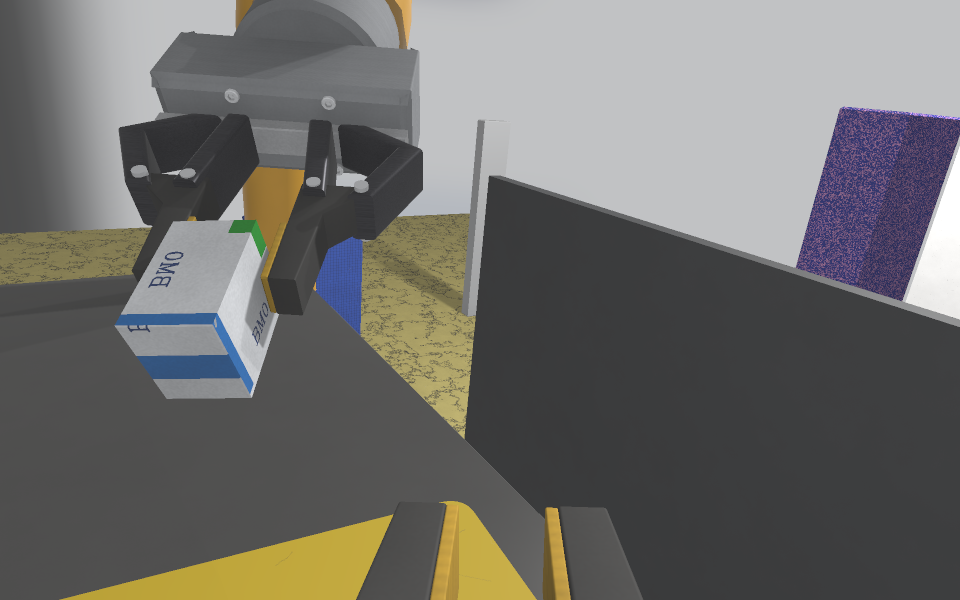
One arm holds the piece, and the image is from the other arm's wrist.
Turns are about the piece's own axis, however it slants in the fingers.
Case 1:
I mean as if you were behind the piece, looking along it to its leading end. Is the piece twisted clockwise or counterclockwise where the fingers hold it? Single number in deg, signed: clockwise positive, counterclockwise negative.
6
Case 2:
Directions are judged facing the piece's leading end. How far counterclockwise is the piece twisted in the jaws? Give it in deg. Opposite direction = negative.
6
